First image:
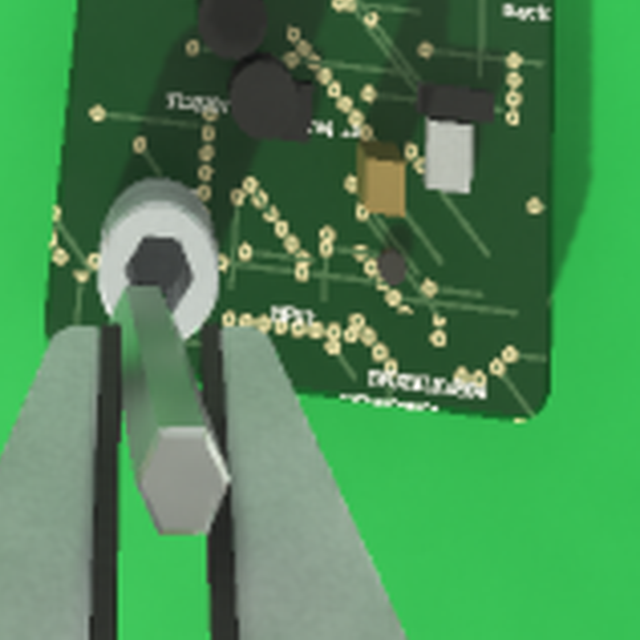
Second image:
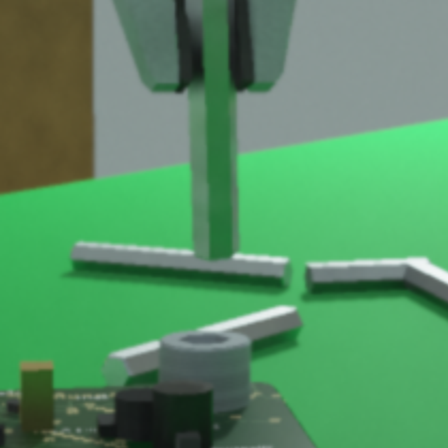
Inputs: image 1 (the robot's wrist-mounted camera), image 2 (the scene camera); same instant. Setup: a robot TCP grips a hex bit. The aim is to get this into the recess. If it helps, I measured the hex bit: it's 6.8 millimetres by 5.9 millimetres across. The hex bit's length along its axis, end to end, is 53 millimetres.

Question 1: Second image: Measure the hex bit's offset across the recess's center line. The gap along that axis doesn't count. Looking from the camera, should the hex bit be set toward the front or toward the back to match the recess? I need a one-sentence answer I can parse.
It should be set toward the front.
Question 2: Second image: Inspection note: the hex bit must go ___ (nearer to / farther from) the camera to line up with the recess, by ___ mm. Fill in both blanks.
Nearer to, 1 mm
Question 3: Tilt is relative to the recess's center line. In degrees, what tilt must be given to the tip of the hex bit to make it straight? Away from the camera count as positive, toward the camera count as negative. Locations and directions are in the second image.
-7°
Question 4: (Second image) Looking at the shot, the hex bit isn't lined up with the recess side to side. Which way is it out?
Right
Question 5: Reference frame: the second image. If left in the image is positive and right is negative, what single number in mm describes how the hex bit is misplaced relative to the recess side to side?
-2 mm
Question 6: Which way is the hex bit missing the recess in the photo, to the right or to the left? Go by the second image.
It's missing it to the right.
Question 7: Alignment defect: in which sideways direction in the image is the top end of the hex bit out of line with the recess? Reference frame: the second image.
Left
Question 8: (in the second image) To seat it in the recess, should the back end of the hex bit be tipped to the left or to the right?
right
